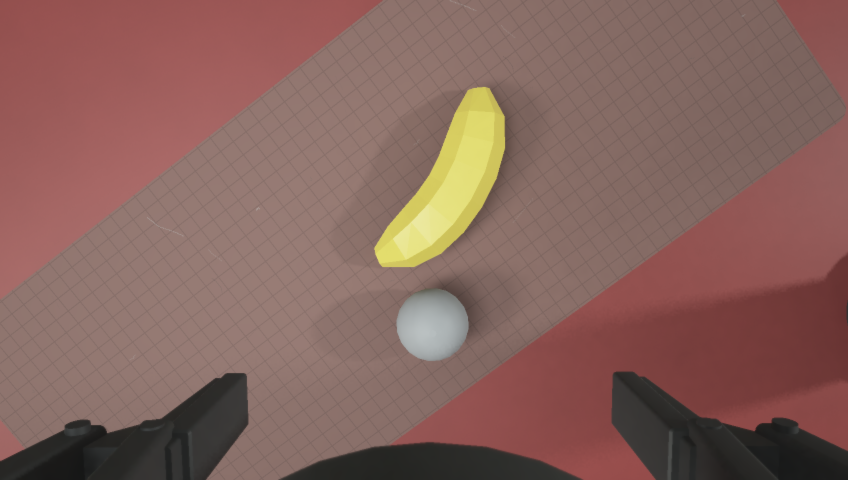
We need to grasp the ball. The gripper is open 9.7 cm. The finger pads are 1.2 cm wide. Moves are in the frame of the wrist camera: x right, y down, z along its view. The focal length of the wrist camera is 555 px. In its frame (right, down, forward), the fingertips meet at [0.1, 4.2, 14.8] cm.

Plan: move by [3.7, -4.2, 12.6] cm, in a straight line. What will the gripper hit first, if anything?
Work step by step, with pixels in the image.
Path of the gripper's tip: [429, 398] to [501, 241]
Height above the table: 17.0 cm to 4.1 cm
Nothing is in the way.
Answer: Nothing
